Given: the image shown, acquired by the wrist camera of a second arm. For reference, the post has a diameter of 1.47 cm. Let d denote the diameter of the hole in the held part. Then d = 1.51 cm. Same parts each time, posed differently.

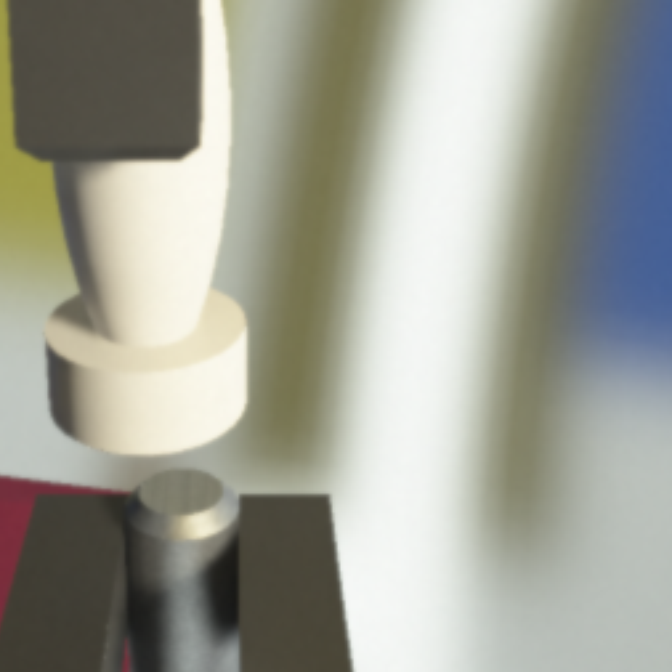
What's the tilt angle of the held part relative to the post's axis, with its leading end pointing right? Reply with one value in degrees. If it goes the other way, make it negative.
0
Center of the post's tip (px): [181, 491]

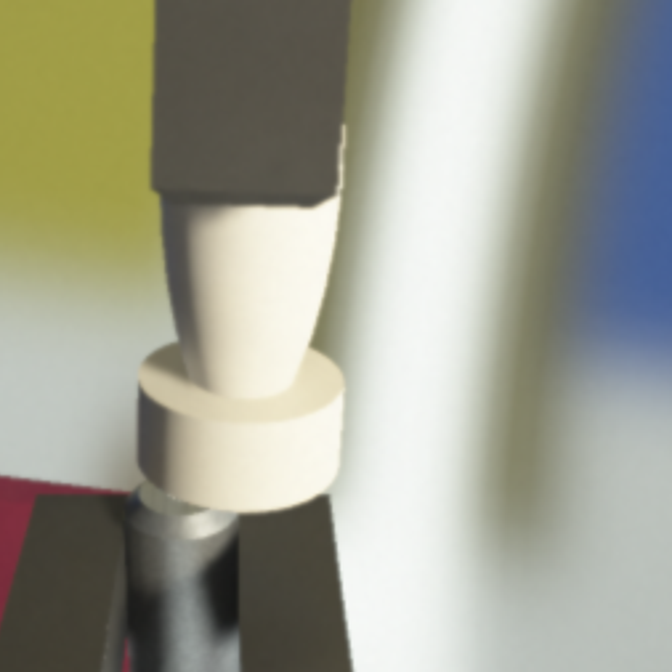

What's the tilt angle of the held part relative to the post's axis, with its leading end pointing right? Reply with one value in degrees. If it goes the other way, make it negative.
-2
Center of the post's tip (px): [181, 491]

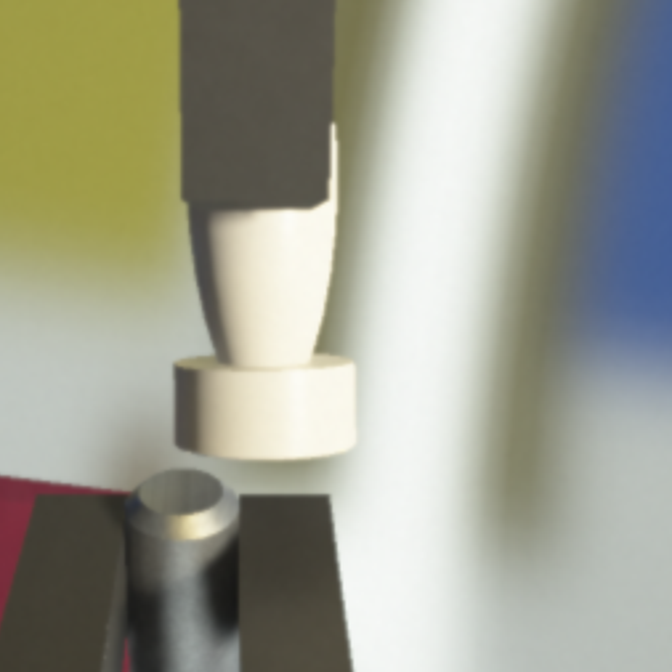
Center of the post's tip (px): [181, 491]

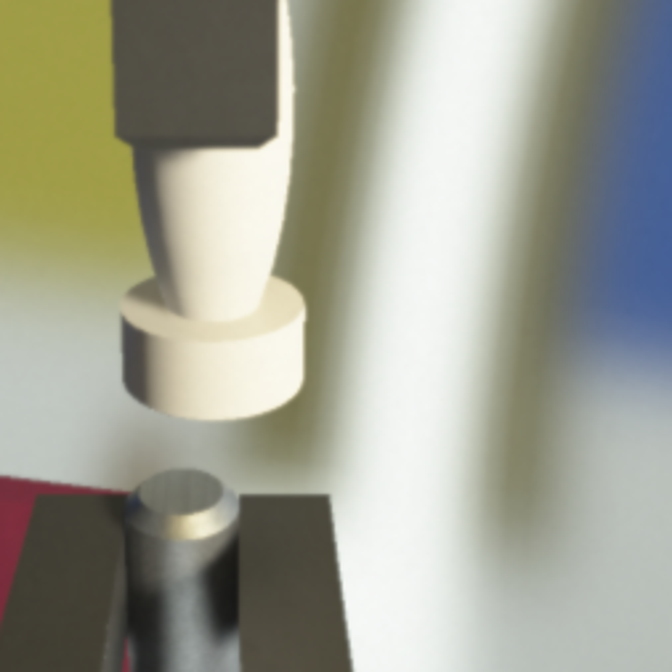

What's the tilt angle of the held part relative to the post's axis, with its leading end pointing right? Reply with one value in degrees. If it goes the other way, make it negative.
0
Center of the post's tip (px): [181, 491]

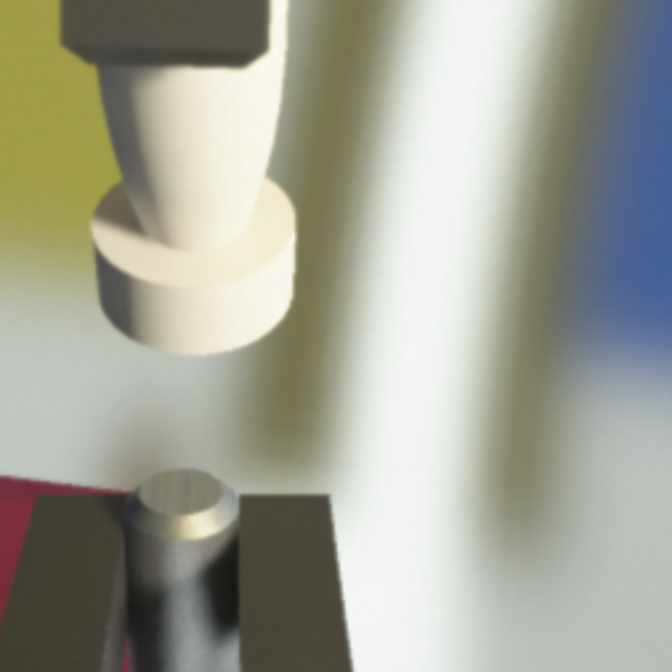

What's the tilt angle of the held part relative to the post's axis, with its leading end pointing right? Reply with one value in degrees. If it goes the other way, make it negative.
1
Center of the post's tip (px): [181, 491]
